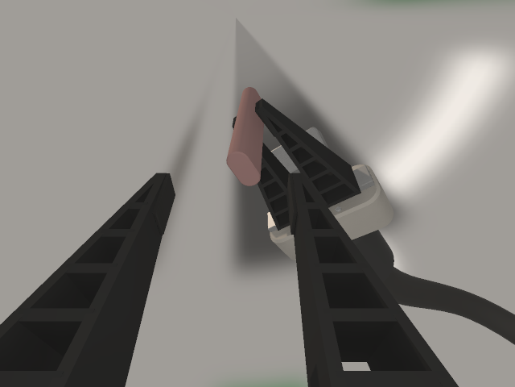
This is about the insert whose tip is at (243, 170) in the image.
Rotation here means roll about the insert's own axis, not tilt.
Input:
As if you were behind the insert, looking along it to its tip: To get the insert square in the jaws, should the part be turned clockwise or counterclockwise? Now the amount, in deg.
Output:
clockwise, 6 deg

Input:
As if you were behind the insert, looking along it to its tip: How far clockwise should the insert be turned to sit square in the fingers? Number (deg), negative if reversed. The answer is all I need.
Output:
6

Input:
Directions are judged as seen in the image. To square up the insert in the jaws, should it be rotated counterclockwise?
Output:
yes
